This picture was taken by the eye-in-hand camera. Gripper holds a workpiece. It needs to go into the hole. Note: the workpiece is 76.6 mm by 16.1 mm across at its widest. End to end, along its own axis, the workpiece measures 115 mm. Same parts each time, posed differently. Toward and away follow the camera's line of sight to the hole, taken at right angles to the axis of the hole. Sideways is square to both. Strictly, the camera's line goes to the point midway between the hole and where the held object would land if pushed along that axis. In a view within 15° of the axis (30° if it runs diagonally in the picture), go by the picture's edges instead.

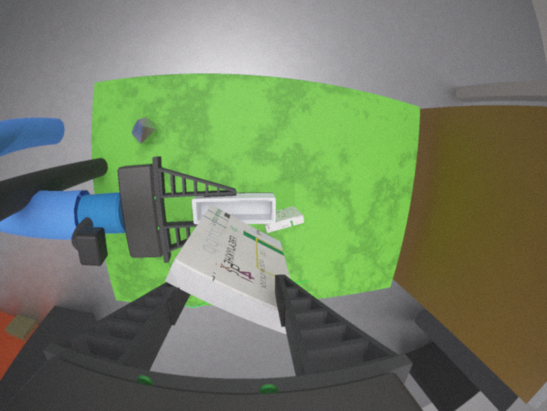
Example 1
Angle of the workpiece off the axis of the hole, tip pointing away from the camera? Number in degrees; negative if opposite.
0

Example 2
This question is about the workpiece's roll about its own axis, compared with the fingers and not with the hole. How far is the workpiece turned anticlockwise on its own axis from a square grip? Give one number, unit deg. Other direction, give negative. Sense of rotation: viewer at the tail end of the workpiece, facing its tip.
-31

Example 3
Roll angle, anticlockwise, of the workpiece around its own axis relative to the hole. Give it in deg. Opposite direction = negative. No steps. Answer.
-31

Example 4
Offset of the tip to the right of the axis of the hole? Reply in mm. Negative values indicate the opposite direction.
12.7
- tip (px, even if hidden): [242, 230]
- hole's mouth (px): [233, 211]

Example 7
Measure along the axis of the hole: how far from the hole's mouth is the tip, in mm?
Can't tell exactly at this size: roughly 8 to 34 mm. A closer look would settle it.

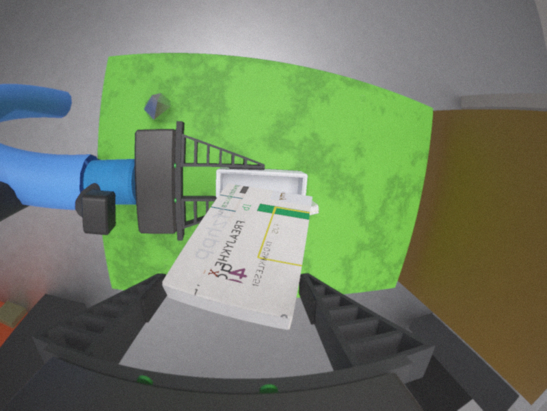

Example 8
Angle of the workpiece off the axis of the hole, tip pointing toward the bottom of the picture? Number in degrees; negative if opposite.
-21

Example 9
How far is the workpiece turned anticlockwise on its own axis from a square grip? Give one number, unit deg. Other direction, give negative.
-1

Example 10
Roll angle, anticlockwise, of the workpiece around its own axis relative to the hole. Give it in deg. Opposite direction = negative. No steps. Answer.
-1

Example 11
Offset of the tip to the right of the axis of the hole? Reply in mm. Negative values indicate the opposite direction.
5.6
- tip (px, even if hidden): [268, 196]
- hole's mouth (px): [261, 185]

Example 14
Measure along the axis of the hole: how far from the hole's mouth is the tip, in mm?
Can't tell exactly from nearly end-on: roughly 6 to 30 mm. A look from the side would help.

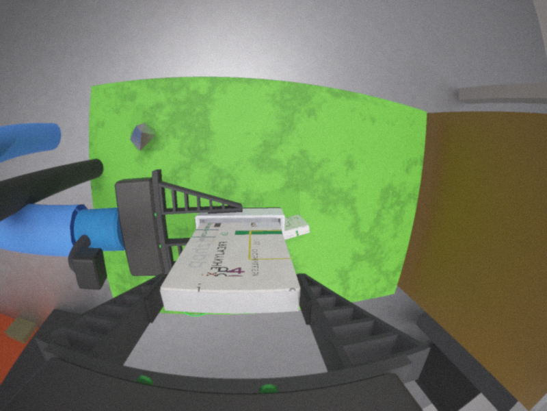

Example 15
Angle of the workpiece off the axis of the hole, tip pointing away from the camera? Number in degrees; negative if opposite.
0

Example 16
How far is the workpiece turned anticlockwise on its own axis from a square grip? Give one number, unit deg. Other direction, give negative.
0

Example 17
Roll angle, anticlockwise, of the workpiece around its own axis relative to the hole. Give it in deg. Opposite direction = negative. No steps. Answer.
0

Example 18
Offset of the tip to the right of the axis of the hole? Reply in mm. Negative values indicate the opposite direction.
0.0
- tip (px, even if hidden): [239, 230]
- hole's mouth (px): [239, 229]

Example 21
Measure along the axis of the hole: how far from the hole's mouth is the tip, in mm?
Can't tell exactly at this size: roughly 0 to 14 mm. A closer look would settle it.

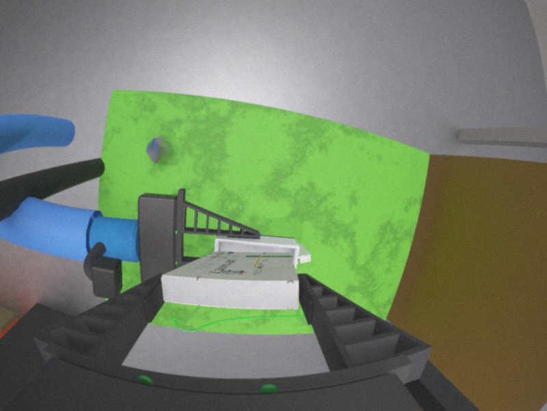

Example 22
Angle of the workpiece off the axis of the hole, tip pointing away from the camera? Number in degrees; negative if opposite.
13

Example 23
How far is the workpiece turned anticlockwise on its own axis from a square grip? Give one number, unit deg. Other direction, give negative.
-1

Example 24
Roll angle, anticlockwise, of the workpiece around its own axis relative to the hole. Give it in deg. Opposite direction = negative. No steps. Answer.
7

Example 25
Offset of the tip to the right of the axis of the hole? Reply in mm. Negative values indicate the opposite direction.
-4.1
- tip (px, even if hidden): [252, 260]
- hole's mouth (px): [256, 255]

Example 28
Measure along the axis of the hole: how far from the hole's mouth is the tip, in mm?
Can't tell exactly at this size: roughly 0 to 24 mm. A closer look would settle it.

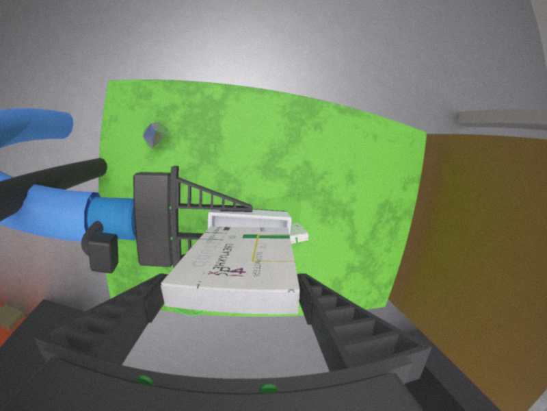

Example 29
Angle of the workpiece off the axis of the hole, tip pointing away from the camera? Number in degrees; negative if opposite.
0

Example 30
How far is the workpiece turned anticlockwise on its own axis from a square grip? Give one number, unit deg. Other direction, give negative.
0

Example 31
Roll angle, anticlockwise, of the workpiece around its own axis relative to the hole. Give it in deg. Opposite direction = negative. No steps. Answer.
5

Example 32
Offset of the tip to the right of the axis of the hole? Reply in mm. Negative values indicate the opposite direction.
0.2
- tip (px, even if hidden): [248, 234]
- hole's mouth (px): [249, 227]

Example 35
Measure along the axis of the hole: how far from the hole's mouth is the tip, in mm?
Can't tell exactly at this size: roughly 6 to 32 mm. A closer look would settle it.

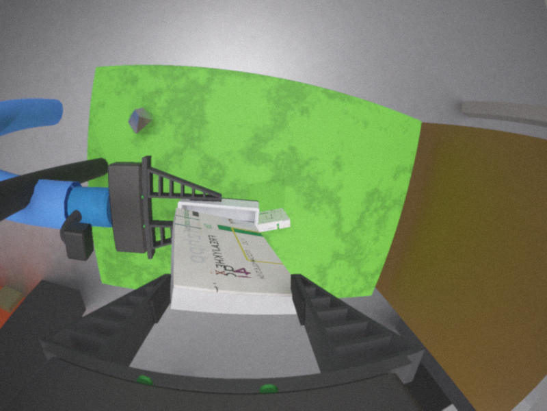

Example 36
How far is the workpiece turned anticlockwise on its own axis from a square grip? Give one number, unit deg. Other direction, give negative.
-19

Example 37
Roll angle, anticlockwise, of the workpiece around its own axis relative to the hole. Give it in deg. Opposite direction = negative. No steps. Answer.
-13
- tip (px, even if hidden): [214, 223]
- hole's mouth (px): [217, 217]

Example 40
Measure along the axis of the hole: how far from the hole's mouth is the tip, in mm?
Can't tell exactly at this size: roughly 13 to 40 mm. A closer look would settle it.

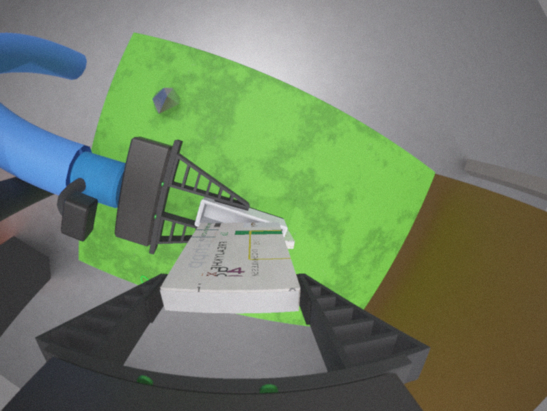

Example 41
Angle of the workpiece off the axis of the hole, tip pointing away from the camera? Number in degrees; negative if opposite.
0

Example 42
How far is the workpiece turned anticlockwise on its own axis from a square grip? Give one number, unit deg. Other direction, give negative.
0

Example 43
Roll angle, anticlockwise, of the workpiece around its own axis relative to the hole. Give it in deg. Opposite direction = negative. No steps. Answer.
19

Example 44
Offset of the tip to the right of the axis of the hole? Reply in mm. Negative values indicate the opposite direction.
-0.6
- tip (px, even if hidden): [239, 230]
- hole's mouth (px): [240, 226]

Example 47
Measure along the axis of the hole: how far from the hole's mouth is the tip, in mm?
Can't tell exactly at this size: roughly 0 to 11 mm. A closer look would settle it.

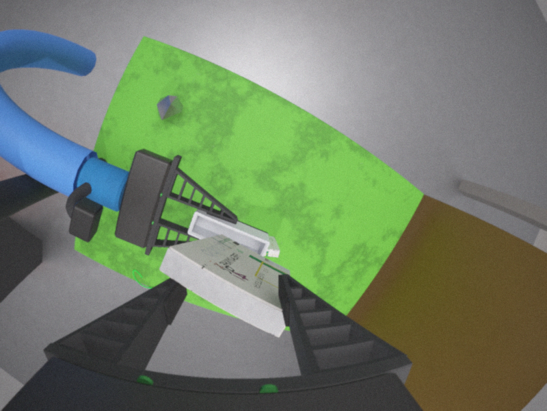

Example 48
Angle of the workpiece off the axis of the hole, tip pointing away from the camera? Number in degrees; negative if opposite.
16

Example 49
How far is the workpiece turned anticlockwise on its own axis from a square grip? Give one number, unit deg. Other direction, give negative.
-28

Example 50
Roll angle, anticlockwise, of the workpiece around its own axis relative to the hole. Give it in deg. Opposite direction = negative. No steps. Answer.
-3

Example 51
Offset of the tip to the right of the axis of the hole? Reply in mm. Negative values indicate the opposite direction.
27.3
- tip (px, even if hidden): [252, 259]
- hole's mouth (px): [228, 238]

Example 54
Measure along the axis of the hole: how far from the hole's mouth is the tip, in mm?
Can't tell exactly at this size: roughly 13 to 40 mm. A closer look would settle it.
